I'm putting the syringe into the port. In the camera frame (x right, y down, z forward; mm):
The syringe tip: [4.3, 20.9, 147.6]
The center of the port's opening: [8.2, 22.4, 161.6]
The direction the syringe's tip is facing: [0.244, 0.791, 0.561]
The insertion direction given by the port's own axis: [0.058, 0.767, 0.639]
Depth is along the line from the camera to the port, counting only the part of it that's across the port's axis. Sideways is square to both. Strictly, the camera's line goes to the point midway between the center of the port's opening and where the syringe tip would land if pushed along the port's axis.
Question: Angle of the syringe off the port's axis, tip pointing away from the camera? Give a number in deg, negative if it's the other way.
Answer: -4
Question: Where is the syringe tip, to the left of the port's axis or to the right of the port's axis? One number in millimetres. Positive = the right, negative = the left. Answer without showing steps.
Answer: -3.3
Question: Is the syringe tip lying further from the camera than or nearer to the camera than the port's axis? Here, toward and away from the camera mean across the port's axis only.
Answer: nearer
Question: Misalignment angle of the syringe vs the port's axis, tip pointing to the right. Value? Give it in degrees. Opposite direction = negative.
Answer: 11
